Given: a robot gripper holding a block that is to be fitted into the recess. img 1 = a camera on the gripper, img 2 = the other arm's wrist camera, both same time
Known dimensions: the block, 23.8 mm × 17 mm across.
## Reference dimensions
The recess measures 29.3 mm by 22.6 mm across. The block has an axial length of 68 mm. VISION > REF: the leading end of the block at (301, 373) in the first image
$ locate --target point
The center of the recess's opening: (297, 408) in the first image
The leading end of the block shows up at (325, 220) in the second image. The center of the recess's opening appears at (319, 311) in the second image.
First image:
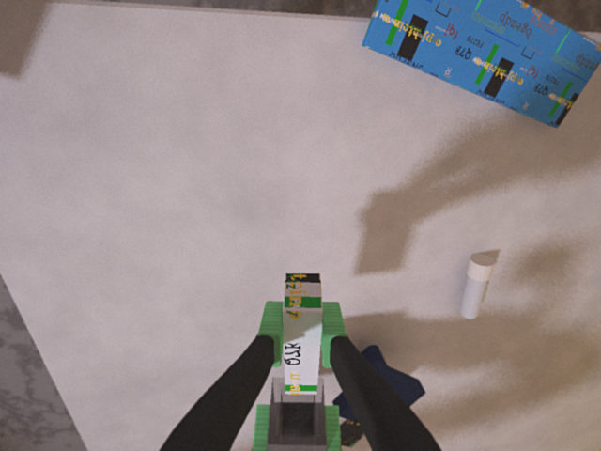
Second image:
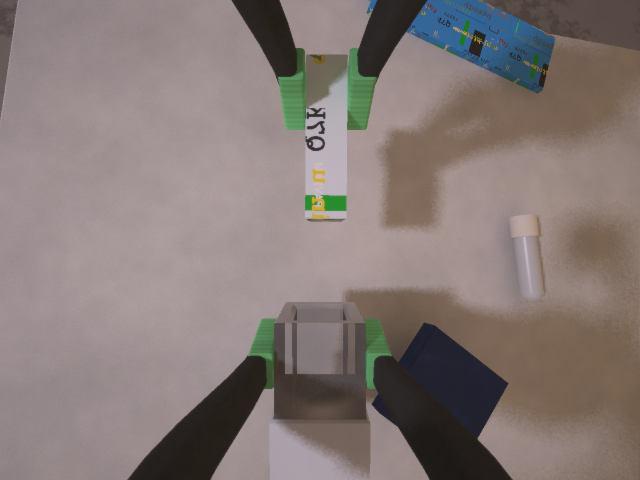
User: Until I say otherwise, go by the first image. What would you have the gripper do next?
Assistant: Move the block 2.4 mm left. Then guide it straight in.
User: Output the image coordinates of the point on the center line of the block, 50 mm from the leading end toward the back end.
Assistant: (302, 316)
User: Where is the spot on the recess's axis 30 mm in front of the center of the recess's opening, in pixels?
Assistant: (297, 383)
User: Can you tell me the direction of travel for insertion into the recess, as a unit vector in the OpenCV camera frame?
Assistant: [0.00, 0.82, 0.58]
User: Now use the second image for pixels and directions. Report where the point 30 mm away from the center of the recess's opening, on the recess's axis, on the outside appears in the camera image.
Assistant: (319, 244)
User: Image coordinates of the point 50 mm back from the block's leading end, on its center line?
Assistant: (326, 107)
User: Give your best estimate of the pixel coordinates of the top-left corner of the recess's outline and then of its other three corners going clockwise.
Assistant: (297, 304), (342, 304), (347, 319), (292, 319)
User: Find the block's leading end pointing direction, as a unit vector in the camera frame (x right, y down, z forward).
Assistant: [-0.01, 1.00, 0.01]
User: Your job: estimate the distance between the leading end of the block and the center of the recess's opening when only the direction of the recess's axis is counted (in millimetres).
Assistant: 40.8 mm
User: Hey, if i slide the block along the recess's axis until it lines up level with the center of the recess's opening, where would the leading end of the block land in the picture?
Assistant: (325, 311)
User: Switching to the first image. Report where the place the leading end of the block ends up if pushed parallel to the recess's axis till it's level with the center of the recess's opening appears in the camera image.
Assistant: (301, 408)
